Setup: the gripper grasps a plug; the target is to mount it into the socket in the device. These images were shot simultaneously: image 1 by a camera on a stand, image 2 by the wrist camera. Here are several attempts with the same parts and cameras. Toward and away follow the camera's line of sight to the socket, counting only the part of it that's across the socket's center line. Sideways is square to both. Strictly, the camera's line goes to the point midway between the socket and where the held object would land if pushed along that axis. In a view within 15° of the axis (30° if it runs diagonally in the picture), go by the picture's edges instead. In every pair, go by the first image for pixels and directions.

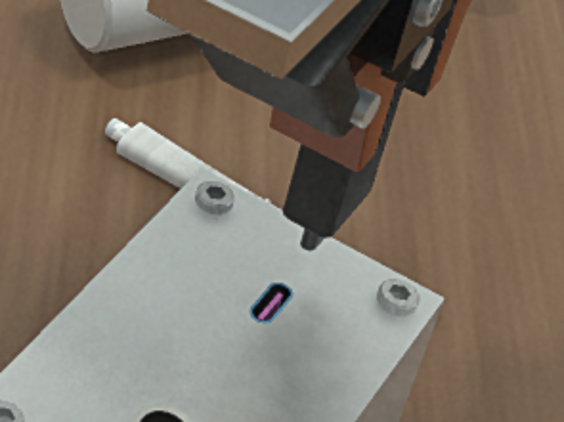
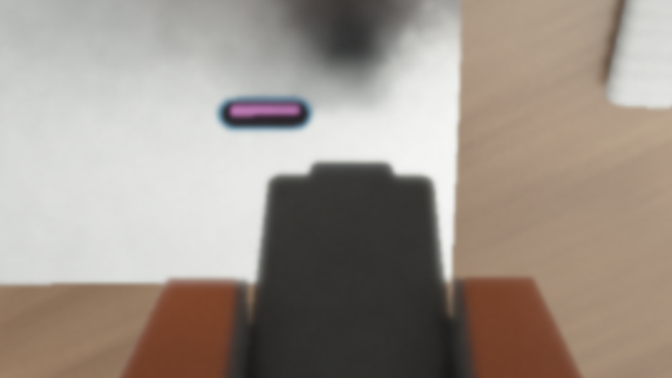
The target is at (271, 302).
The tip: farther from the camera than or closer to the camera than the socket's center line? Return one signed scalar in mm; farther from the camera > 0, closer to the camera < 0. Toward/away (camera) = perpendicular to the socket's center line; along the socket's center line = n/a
+7.8
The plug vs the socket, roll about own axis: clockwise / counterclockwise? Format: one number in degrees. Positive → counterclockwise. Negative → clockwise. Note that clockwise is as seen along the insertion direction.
-0.4
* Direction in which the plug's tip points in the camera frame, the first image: [-0.05, 0.79, 0.61]

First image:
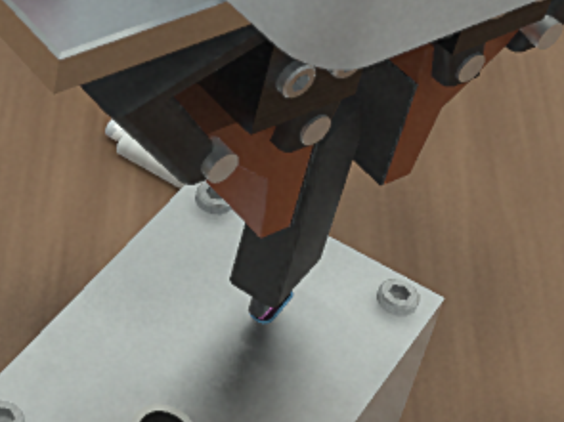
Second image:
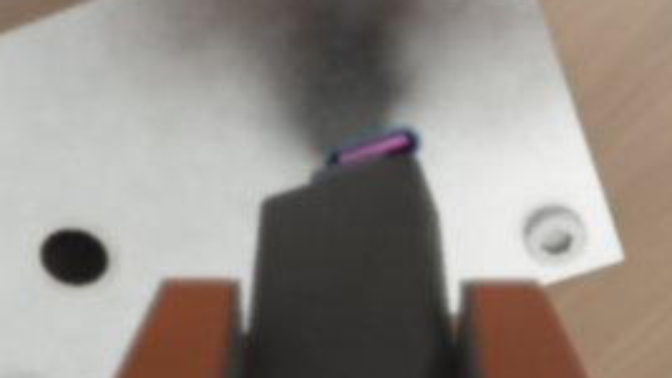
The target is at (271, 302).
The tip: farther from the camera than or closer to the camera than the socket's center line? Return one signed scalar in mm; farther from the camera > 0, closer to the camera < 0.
-2.1
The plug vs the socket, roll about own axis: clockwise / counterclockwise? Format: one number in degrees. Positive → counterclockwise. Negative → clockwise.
-1.7
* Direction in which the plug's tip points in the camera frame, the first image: [-0.06, 0.78, 0.62]

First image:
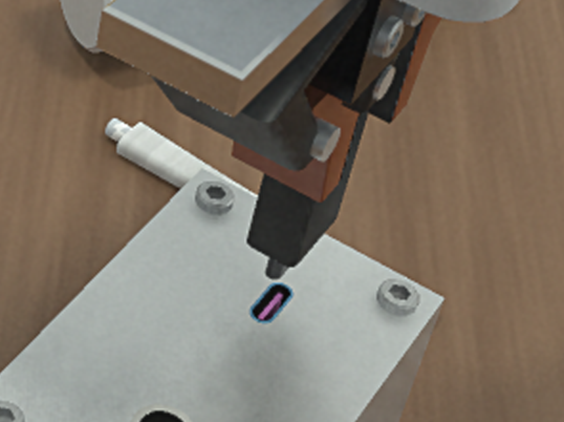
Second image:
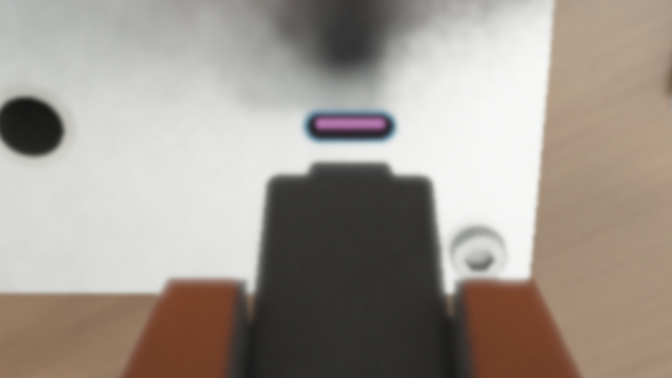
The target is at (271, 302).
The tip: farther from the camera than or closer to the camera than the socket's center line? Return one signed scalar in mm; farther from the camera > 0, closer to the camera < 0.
0.0
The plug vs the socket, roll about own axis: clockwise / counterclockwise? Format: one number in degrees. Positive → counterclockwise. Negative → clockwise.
0.0
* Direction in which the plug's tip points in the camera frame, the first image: [-0.06, 0.79, 0.60]

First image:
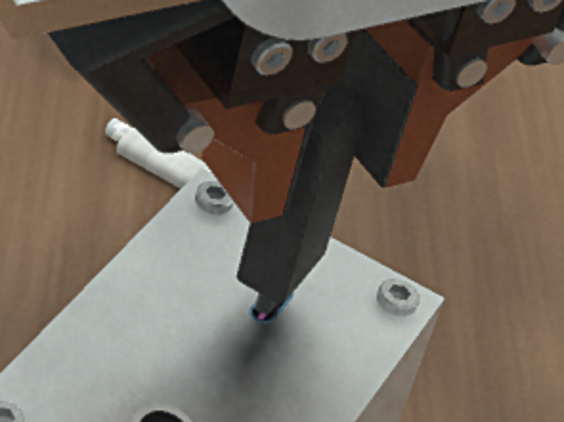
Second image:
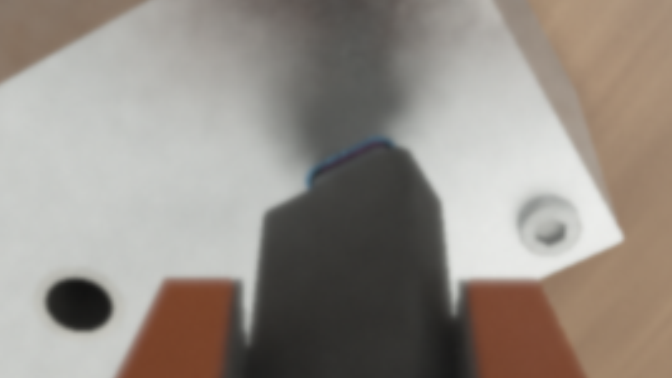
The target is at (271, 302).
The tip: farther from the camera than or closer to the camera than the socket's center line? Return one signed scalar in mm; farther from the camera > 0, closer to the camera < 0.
+0.2
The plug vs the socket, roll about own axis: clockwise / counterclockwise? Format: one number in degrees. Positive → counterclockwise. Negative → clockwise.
0.0
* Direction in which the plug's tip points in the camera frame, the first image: [-0.05, 0.79, 0.61]

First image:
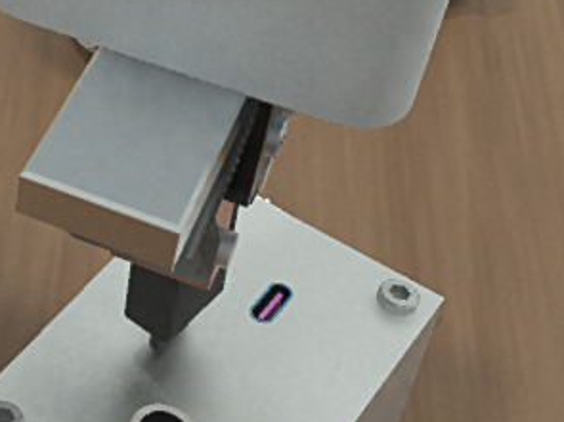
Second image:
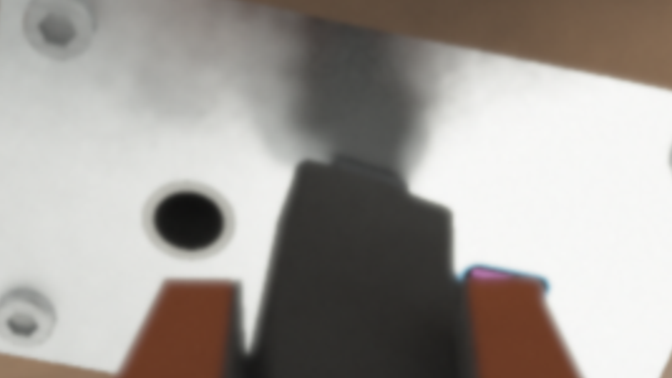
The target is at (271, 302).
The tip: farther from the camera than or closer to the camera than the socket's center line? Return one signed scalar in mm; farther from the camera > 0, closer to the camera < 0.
-12.3
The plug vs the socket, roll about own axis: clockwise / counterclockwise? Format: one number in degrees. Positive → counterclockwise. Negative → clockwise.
-5.7
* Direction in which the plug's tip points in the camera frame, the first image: [0.00, 0.77, 0.63]
